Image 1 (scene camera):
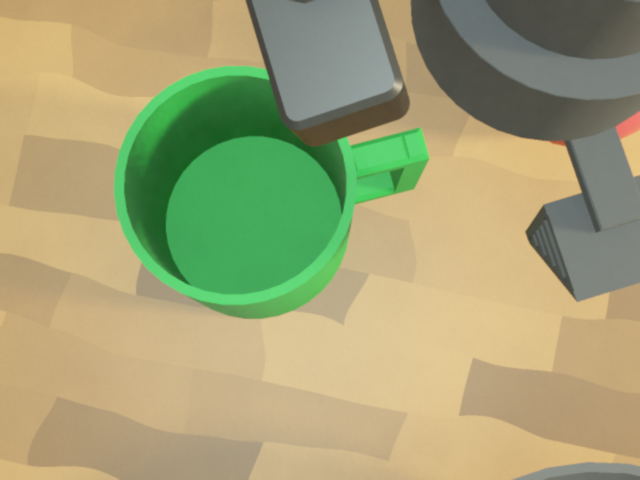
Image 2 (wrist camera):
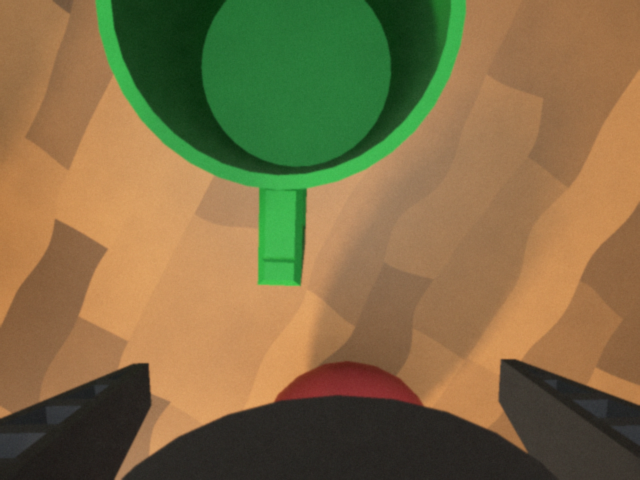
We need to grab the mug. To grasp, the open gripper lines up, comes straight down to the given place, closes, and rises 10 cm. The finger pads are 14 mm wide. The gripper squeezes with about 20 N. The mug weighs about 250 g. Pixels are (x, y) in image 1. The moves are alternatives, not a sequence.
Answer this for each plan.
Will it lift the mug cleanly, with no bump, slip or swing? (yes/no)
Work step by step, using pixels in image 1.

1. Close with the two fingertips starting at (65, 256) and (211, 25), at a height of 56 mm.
Way in: clear.
The fingers overlap it by 40 mm from their tips.
They only catch its edge, so the first finger pushes it aside.
Answer: no

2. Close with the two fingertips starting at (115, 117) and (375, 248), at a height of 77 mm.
Way in: clear.
The fingers overlap it by 18 mm from their tips.
Width at the pads: 83 mm
Once gripped, the pads press on it head-on.
Weight: about 250 g
Center of mass: (262, 205), 6 mm horizontally from the middle of where it's gripped
The pads can hold that.
Answer: yes

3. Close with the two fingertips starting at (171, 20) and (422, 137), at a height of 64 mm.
Way in: a finger hits the mug at (420, 141).
Answer: no

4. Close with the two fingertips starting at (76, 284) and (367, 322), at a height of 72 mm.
Way in: clear.
The fingers overlap it by 23 mm from their tips.
They meet a corner or a slope.
That's too steep for friction to hold.
Answer: no

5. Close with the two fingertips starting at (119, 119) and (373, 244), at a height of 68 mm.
Way in: clear.
The fingers overlap it by 28 mm from their tips.
Width at the pads: 83 mm
Once gripped, the pads press on it head-on.
Weight: about 250 g
Center of mass: (262, 205), 8 mm horizontally from the middle of where it's gripped
The pads can hold that.
Answer: yes
